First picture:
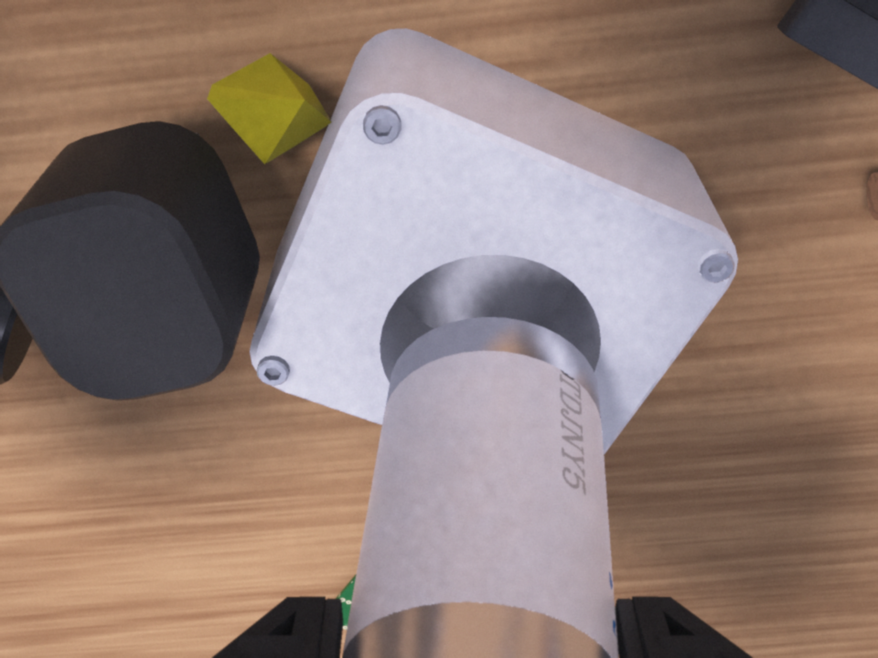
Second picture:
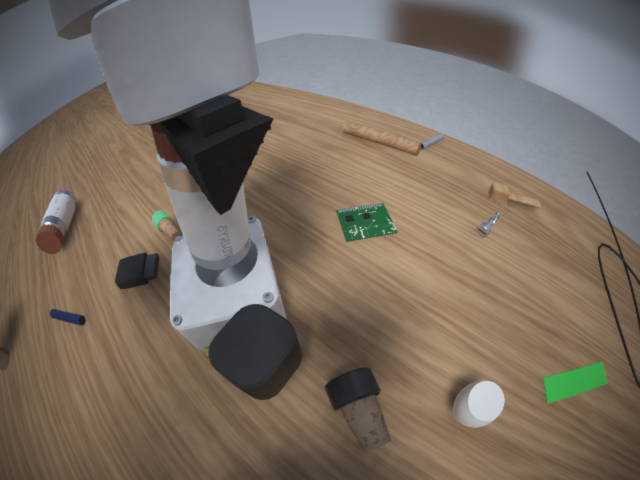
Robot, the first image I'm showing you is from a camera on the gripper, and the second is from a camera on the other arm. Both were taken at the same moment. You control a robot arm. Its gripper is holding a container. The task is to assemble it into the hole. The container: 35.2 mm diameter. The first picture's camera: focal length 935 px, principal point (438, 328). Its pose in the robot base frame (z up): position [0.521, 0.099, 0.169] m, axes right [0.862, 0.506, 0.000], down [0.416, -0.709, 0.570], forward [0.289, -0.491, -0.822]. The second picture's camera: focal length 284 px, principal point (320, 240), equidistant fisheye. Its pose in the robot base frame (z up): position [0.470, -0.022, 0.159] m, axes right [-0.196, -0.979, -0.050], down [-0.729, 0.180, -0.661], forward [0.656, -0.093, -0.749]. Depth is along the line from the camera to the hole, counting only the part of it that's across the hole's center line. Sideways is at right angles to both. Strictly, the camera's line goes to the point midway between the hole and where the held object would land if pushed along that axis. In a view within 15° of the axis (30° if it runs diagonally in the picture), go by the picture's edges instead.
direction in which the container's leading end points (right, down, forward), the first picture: [0.08, -0.65, 0.76]
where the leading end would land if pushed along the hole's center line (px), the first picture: (490, 352)
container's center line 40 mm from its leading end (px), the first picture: (483, 591)
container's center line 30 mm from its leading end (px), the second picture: (210, 206)
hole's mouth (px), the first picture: (490, 350)

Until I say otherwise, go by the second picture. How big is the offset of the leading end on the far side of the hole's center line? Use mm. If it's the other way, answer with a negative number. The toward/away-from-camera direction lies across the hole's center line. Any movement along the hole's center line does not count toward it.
0.2

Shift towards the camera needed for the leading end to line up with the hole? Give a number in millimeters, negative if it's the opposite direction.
0.2
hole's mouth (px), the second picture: (225, 258)

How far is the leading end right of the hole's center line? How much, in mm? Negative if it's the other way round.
0.4

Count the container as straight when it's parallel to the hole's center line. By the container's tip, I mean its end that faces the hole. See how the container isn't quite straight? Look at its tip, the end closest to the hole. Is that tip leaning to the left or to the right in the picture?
Left

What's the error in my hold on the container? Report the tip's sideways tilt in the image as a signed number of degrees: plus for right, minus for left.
-6°
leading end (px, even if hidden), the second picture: (220, 246)
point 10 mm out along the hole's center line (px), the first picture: (492, 384)
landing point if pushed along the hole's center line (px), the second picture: (226, 258)
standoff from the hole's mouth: 10.6 mm
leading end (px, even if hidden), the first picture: (493, 389)

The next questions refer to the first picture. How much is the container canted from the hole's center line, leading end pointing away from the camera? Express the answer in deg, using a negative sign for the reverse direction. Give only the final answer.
-5

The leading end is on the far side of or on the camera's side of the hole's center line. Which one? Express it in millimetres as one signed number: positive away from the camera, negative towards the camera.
0.5
